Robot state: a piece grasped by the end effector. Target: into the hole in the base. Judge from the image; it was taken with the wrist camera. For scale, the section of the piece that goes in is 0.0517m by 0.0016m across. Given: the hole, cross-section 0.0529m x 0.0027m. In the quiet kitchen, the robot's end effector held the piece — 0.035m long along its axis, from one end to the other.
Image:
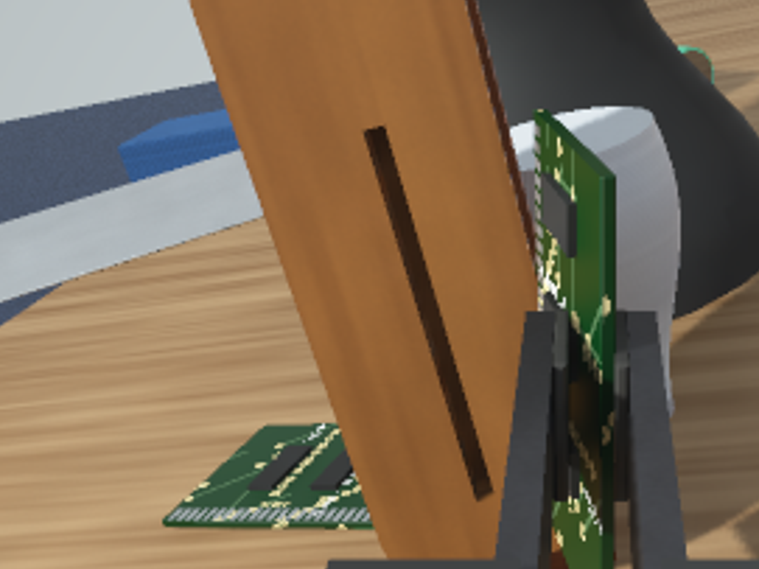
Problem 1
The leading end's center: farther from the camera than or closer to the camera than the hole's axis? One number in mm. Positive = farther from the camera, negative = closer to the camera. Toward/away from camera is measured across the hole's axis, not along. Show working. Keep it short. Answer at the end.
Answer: Leading end at (544, 316), hole at (433, 327)
Gap along the axis ≈ 3.9 mm
Pushed straight in, it lands at (541, 305)
Its miss has a component of 13.9 px closer to the camera
Scale that way ≈ 7.27 px/mm
Offset = 13.9 / 7.27 = 1.9 mm
=> -1.9
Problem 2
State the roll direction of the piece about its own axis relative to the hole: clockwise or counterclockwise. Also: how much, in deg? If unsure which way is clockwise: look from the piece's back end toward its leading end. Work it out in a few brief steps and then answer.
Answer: Across its leading end, its midline runs from (537, 316) to (550, 315)
Matched to the hole, that would run from (537, 318) to (550, 314)
So it's rolled about 13° clockwise
=> 13° clockwise
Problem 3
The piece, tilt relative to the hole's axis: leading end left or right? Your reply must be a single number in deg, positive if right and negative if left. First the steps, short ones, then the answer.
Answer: Leading end at (544, 316)
30 mm back along its center line: (597, 412)
If it were straight, that would be at (564, 422)
The difference has a component of 33.7 px right
At about 9.67 px/mm, that's 33.7 / 9.67 = 3.5 mm
Its back end leans asin(3.5 / 30) = 7° that way, so its leading end points left
=> -7
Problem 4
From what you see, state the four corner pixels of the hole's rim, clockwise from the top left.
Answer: (362, 130), (384, 125), (495, 497), (476, 502)
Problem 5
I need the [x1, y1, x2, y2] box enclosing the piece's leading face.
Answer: [533, 113, 553, 495]
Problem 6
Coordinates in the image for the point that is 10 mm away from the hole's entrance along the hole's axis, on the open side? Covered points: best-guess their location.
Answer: (432, 358)
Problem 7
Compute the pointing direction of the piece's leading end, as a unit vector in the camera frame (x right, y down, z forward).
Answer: [-0.22, -0.37, 0.90]
